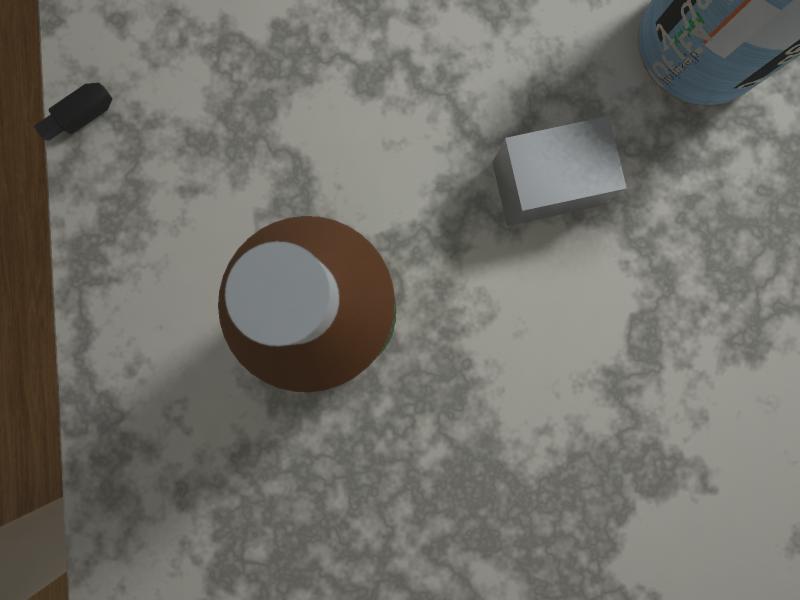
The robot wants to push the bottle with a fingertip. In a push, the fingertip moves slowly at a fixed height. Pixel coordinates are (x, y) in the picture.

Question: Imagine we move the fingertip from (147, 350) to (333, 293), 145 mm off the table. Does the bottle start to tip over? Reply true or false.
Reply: true
